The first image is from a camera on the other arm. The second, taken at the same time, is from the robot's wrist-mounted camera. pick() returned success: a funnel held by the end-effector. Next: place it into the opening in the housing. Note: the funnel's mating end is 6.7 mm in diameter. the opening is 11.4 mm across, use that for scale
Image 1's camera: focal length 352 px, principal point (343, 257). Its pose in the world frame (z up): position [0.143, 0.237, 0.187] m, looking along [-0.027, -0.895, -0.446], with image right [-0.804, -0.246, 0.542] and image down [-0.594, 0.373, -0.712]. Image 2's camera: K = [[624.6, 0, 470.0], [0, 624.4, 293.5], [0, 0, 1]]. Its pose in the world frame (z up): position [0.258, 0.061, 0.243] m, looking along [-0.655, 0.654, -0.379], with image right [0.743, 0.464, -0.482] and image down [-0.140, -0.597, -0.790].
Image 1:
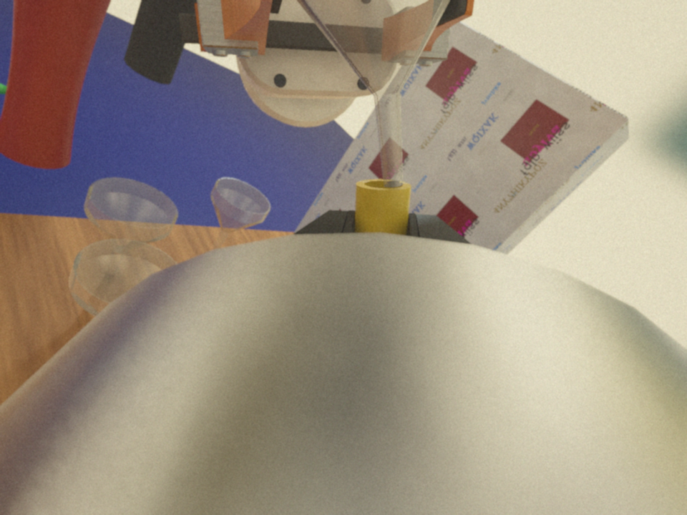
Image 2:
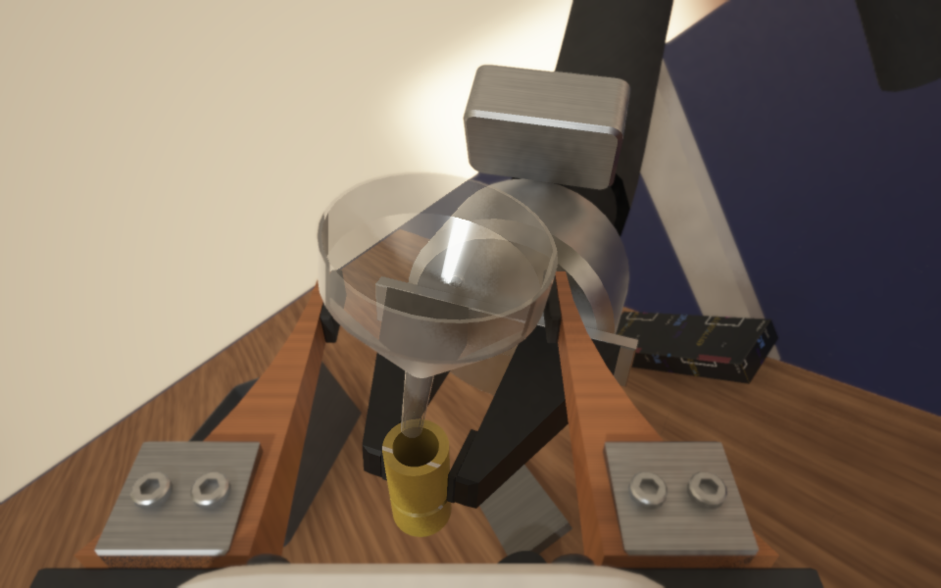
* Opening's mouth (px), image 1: (383, 184)
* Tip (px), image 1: (393, 184)
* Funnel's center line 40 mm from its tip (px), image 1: (381, 19)
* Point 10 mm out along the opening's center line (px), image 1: (385, 149)
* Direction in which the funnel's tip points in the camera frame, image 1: [0.13, 0.90, 0.42]
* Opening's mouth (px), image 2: (415, 446)
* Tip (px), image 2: (411, 428)
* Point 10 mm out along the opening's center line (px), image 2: (413, 421)
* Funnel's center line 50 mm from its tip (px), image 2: (434, 278)
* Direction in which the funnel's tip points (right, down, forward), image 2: [-0.15, 0.73, 0.67]
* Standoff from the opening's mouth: 0.7 mm
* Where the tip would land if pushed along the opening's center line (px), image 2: (411, 430)
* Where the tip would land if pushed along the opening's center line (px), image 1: (393, 187)
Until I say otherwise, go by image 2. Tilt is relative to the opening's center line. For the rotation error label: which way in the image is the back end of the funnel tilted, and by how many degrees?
Right, 9°
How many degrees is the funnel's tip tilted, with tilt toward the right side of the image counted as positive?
-9°
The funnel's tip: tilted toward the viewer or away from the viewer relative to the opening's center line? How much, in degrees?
Away, 1°
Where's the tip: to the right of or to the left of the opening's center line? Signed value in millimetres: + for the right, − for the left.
-0.6
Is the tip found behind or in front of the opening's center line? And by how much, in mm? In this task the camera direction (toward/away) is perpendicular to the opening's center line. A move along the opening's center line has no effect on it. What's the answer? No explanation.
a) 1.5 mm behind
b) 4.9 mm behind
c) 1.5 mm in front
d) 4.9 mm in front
b
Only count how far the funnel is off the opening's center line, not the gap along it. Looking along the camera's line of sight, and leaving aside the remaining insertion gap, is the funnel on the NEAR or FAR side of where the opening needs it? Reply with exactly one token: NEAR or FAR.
FAR
